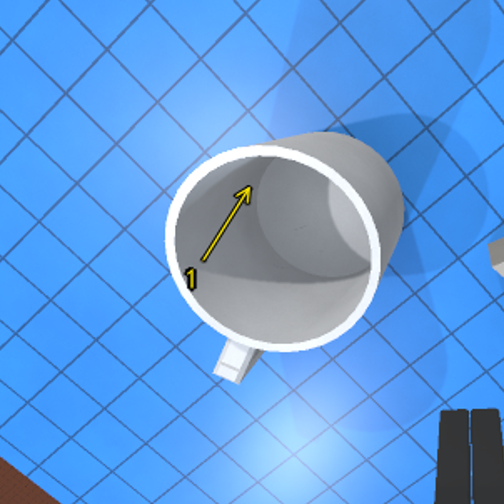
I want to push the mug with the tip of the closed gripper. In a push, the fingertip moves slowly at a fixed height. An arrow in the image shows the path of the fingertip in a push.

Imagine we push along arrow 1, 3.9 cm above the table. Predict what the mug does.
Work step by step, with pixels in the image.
The push goes from (203, 260) to (249, 188).
In the image, it goes mostly up.
The center of mass is at (305, 235).
The push's line passes left of the center of mass.
Pushing up, left of the center of mass, turns it clockwise.
Answer: It slides, and turns clockwise by about 35° (seen from above).
